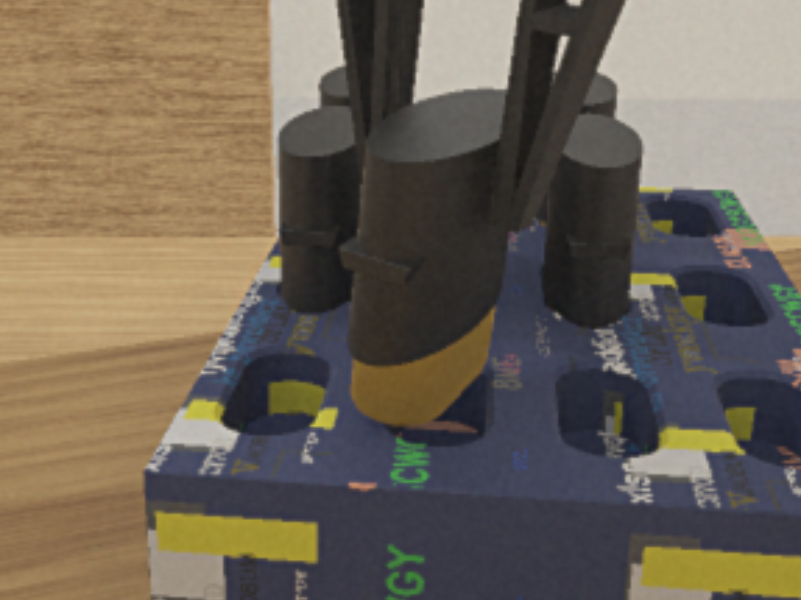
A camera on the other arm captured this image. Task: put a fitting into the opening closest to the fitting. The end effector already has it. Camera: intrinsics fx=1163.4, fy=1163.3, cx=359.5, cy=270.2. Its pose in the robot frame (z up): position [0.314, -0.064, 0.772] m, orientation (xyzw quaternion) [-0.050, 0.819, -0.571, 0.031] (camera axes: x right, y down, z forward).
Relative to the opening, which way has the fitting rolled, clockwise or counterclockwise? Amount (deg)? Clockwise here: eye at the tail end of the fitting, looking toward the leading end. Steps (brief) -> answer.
Across its leading end, its midline runs from [381, 366] to [460, 393]
Matched to the opening, that would run from [377, 374] to [463, 386]
So it's rolled about 22° clockwise
Answer: 22° clockwise

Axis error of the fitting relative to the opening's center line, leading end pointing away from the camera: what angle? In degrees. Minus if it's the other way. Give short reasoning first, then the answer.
If it were straight, the fitting would be seen about 64° from end-on
It's seen about 60° from end-on
Its tail end leans 64 - 60 = 4° closer to the camera, so its leading end points farther from the camera
Answer: 4

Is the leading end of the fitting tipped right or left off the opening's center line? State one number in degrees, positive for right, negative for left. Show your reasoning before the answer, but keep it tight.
Leading end at [420, 380]
30 mm back along its center line: [443, 196]
If it were straight, that would be at [425, 190]
The difference has a component of 18.2 px right
At about 7.05 px/mm, that's 18.2 / 7.05 = 2.6 mm
Its tail end leans asin(2.6 / 30) = 5° that way, so its leading end points left
Answer: -5

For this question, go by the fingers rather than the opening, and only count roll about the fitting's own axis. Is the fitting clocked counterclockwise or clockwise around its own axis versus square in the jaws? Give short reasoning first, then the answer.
Across its leading end, its midline runs from [381, 366] to [460, 393]
Square in the fingers, that would run from [383, 365] to [458, 395]
So it's rolled about 6° counterclockwise
Answer: Counterclockwise

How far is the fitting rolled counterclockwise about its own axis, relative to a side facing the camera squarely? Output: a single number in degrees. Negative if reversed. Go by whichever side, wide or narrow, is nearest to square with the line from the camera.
-22

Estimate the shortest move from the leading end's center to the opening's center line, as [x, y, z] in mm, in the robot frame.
[-3.0, -0.3, 0.0]

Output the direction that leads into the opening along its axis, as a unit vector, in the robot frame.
[0.00, 0.00, -1.00]

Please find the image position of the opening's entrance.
[439, 395]

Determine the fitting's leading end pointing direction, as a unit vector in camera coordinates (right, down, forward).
[-0.09, 0.90, 0.42]

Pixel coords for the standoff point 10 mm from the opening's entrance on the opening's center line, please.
[441, 335]

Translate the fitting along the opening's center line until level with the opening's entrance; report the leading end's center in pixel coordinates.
[419, 395]

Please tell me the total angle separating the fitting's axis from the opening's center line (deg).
7

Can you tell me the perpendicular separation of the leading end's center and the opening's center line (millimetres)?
3.0
